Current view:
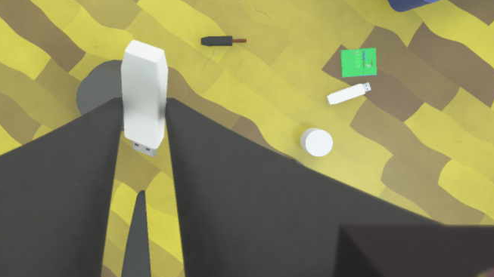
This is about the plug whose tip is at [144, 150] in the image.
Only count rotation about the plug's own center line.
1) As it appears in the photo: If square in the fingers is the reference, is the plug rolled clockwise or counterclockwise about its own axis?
clockwise
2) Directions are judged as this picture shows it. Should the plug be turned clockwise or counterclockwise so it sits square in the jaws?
counterclockwise
